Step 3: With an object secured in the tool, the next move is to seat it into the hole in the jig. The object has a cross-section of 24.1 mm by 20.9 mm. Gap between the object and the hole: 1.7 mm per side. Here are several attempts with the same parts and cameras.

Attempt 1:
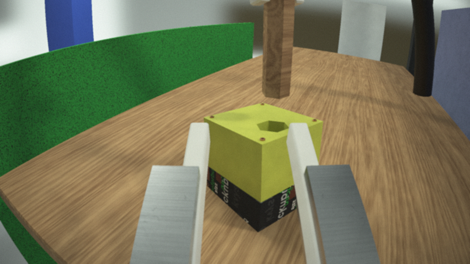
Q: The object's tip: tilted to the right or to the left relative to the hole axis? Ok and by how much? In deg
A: 2° left

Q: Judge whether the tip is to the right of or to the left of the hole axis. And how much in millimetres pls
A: 1.7 mm right

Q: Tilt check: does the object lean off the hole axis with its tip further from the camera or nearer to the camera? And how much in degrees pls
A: 8° further

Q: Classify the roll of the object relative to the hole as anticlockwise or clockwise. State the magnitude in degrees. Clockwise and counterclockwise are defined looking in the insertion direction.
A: 0°
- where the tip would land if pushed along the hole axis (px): (274, 120)
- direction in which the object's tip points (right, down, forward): [0.01, 0.87, 0.50]
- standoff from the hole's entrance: 23.5 mm

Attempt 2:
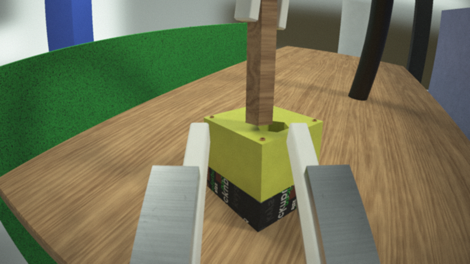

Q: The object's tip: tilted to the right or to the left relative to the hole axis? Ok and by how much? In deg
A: 2° left

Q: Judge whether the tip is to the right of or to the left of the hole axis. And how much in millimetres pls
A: 10.9 mm left

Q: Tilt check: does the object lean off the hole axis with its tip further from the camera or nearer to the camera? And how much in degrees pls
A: 1° nearer

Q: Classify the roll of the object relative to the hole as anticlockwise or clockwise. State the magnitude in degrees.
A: 15° clockwise
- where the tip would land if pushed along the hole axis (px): (259, 127)
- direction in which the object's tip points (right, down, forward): [-0.01, 0.93, 0.36]
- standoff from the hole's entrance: 6.0 mm

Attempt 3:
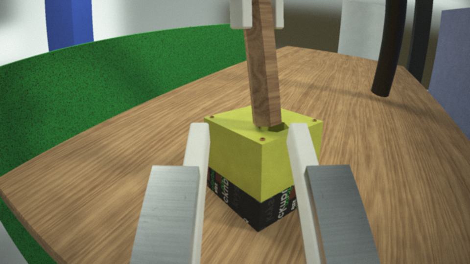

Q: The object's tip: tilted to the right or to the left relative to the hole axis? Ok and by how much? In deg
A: 5° right

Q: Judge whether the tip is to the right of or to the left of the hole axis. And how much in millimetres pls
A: 4.6 mm left

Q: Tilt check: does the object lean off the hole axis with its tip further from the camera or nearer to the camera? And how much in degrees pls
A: 6° nearer

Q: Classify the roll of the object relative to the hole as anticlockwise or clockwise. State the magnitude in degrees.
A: 0°
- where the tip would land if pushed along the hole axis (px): (267, 127)
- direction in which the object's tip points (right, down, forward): [0.11, 0.96, 0.27]
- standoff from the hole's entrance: 4.1 mm

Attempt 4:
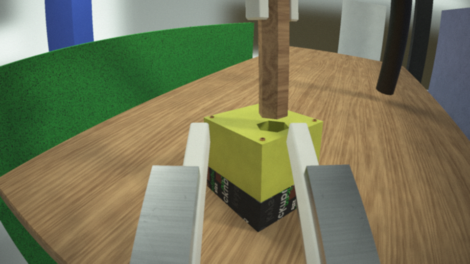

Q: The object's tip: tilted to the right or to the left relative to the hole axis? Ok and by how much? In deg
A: 0°

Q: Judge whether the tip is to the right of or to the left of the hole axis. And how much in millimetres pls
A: 0.0 mm

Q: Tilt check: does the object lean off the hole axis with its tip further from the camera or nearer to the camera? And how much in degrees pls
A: 0°

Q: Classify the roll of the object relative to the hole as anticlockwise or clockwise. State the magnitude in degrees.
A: 0°
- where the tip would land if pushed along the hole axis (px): (272, 126)
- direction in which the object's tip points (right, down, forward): [0.03, 0.93, 0.37]
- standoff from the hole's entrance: 9.8 mm

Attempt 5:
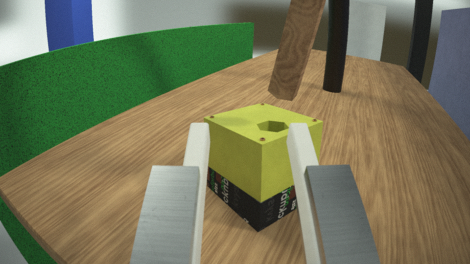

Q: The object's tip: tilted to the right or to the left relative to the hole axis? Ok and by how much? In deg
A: 14° left

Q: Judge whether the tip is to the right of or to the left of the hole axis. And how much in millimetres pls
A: 7.0 mm right

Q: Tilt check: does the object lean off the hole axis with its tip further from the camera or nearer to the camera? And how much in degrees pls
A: 13° further
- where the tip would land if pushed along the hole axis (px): (281, 126)
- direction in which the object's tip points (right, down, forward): [-0.17, 0.79, 0.59]
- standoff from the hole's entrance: 27.5 mm

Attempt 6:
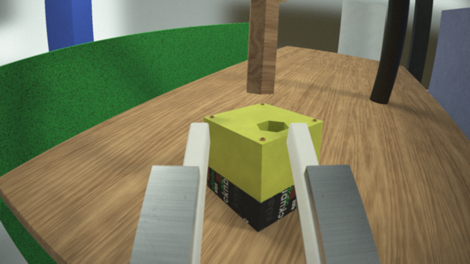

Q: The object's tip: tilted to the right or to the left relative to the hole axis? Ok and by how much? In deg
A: 4° left

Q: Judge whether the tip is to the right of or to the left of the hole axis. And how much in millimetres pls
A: 10.9 mm left

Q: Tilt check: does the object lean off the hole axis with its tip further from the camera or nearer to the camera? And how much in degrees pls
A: 4° nearer

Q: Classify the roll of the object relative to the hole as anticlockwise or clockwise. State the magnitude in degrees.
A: 7° clockwise
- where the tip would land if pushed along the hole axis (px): (259, 125)
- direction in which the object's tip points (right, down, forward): [-0.04, 0.95, 0.31]
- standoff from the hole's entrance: 28.0 mm

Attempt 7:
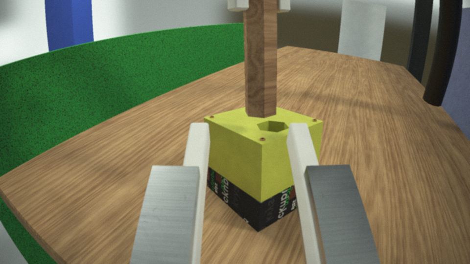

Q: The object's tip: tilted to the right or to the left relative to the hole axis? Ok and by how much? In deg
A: 0°

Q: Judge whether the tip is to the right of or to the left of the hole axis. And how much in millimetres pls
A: 9.7 mm left

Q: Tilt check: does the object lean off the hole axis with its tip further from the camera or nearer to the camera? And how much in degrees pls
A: 0°

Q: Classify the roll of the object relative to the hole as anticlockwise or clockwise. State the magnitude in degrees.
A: 0°
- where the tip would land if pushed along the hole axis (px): (260, 132)
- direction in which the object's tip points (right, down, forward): [0.03, 0.93, 0.37]
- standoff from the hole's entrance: 15.7 mm

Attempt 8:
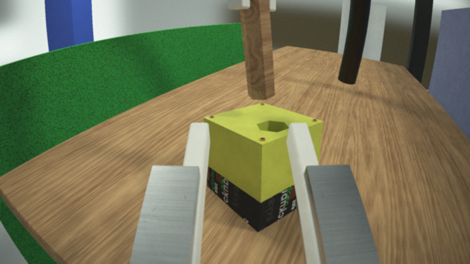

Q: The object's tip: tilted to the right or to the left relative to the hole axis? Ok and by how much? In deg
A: 3° right

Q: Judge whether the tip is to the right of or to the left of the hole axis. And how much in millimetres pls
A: 10.0 mm left

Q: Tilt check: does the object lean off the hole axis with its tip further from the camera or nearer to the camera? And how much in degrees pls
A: 9° further

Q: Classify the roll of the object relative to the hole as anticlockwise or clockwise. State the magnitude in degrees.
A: 7° anticlockwise
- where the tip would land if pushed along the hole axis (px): (261, 116)
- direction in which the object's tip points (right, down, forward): [0.11, 0.86, 0.51]
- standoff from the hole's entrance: 19.6 mm
